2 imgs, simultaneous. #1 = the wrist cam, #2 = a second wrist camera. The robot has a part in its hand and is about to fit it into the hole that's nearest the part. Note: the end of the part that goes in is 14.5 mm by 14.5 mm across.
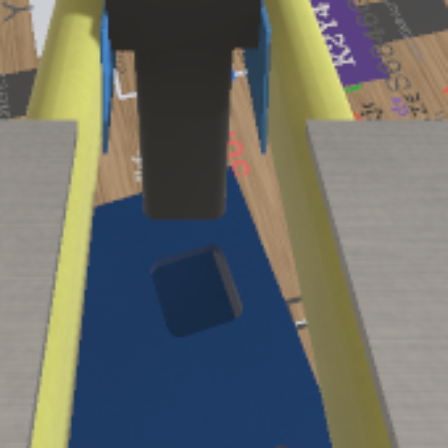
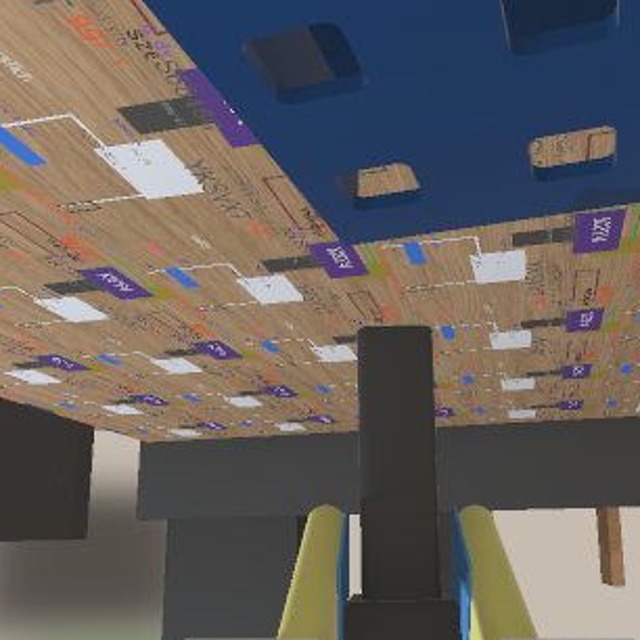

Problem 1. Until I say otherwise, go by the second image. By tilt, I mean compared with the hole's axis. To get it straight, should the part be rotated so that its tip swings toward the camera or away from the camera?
Away from the camera

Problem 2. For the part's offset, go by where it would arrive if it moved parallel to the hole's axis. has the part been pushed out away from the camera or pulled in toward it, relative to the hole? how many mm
pushed out away from the camera, 7 mm

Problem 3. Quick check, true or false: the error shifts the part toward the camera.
False

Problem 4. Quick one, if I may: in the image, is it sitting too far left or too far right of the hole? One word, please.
right

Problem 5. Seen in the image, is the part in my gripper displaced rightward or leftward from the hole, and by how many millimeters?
Rightward, 2 mm
